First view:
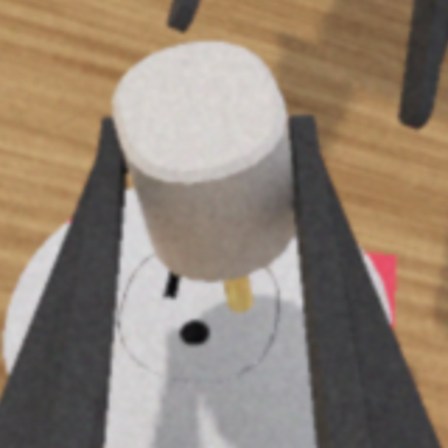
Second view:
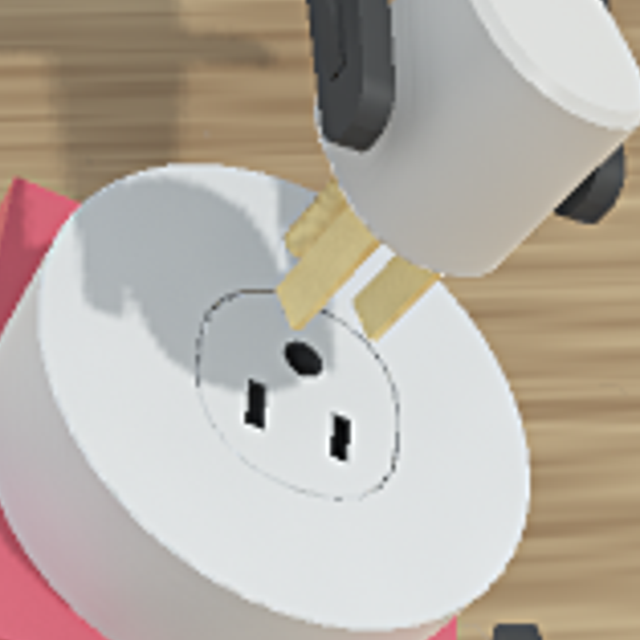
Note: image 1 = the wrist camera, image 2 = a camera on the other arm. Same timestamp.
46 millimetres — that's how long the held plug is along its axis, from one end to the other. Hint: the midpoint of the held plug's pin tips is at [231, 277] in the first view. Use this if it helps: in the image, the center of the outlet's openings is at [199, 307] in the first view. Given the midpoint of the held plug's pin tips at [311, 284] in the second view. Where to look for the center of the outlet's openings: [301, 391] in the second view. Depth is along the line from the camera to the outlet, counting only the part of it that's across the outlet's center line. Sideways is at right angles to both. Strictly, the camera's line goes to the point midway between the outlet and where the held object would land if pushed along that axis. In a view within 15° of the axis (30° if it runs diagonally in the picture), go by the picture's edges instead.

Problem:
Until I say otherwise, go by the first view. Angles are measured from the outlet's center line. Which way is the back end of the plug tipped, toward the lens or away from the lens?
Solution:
Toward the lens

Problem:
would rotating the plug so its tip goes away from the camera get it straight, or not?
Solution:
no

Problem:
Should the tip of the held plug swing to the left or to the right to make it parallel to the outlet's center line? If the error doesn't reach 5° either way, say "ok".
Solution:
Left

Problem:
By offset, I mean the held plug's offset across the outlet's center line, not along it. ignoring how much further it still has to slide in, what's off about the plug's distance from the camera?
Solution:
it's too close

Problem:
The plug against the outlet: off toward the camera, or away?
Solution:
toward the camera

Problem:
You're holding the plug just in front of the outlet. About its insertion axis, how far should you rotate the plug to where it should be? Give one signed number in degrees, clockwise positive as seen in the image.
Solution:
+24°

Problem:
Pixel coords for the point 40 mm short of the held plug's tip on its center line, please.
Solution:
[201, 128]

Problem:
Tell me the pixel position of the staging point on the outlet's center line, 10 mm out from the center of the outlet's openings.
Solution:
[198, 275]

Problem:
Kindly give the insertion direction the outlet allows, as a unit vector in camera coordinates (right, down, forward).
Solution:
[0.01, 0.74, 0.68]

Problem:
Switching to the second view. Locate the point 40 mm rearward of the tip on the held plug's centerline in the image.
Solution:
[520, 54]

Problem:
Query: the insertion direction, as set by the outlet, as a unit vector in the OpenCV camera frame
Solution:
[-0.46, 0.46, 0.76]

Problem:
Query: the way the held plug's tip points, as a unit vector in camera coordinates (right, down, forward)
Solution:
[-0.55, 0.49, 0.68]

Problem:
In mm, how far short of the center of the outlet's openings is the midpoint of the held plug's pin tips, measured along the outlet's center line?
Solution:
15 mm

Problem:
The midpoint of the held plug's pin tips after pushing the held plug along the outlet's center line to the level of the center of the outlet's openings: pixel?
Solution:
[257, 354]

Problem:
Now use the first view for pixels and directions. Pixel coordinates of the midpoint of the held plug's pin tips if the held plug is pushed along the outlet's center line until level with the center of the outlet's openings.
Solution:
[232, 326]
